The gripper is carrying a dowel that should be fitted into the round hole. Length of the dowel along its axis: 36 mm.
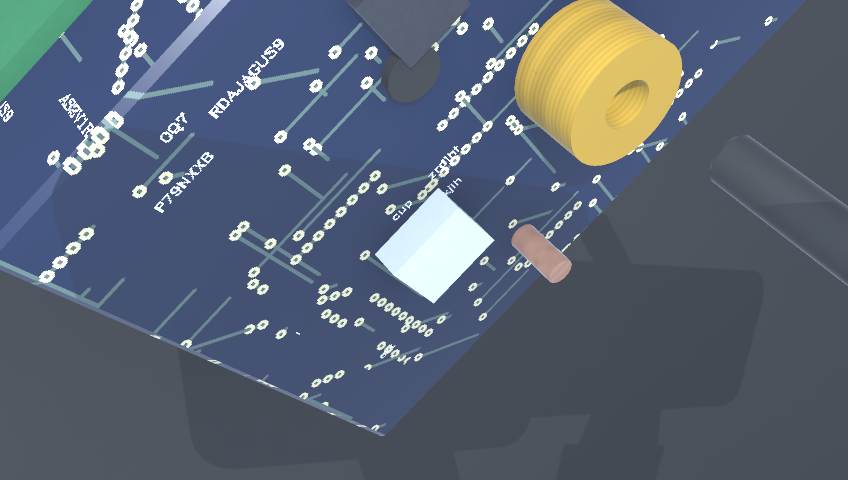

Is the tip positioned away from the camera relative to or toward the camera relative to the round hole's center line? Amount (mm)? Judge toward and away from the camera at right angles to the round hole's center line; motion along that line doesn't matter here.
Away, 1.7 mm
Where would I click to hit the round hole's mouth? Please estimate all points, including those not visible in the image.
(627, 104)
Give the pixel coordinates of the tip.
(726, 155)
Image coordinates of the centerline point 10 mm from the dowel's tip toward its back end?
(804, 213)
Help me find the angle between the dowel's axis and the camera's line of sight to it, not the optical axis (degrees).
63 degrees
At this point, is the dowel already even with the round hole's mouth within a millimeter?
No
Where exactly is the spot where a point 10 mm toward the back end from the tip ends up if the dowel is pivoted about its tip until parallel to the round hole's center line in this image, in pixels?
(804, 213)
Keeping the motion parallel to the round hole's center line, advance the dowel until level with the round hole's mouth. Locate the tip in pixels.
(645, 95)
